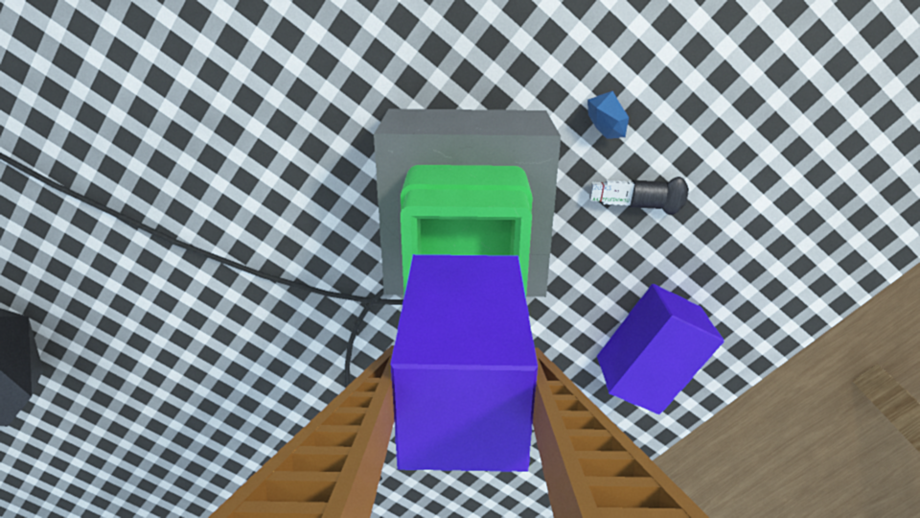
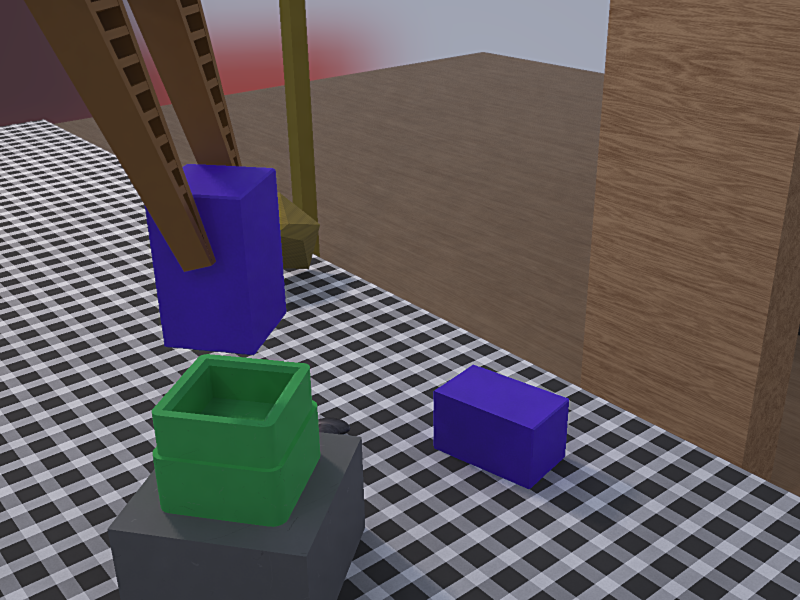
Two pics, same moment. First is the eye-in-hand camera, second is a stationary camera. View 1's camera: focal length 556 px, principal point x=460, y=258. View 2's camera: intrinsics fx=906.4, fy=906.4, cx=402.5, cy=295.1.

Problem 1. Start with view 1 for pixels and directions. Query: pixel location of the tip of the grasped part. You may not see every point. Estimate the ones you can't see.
x=464, y=299
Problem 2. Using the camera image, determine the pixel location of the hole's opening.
x=465, y=265
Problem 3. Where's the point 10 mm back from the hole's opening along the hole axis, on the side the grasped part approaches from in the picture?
x=465, y=278
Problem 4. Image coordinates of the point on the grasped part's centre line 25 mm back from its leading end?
x=464, y=341
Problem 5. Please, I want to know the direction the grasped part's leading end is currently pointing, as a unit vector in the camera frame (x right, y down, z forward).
[0.01, -0.46, 0.89]
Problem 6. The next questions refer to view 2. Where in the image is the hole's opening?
x=233, y=387
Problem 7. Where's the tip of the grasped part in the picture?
x=227, y=330
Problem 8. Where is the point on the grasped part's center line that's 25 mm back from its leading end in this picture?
x=221, y=269
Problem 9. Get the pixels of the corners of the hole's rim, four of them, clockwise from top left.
x=208, y=361, x=294, y=369, x=262, y=417, x=169, y=407
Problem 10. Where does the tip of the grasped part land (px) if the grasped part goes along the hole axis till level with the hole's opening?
x=233, y=387
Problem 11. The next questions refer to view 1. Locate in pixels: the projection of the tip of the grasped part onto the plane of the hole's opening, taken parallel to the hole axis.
x=465, y=265
